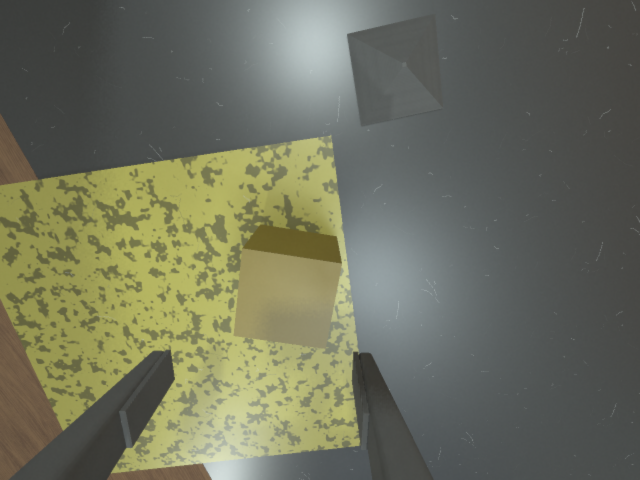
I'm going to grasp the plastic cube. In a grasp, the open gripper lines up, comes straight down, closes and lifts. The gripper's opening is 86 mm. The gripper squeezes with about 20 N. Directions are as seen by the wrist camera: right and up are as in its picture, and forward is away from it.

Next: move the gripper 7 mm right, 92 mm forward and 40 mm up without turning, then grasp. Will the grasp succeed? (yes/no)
yes

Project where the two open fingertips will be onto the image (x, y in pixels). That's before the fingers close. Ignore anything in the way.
[237, 264] and [348, 266]

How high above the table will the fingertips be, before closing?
7 mm

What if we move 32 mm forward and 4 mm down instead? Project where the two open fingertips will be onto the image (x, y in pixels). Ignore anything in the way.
[199, 348] and [346, 350]

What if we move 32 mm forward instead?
[198, 342] and [346, 344]

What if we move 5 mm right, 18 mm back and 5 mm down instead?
[164, 392] and [367, 394]

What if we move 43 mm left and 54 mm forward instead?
[145, 331] and [277, 333]

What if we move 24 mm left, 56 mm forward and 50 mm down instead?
[176, 406] and [307, 407]

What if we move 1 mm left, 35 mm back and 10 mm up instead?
[126, 374] and [358, 376]

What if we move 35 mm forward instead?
[200, 340] and [346, 342]

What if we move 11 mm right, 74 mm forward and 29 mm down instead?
[236, 364] and [356, 365]
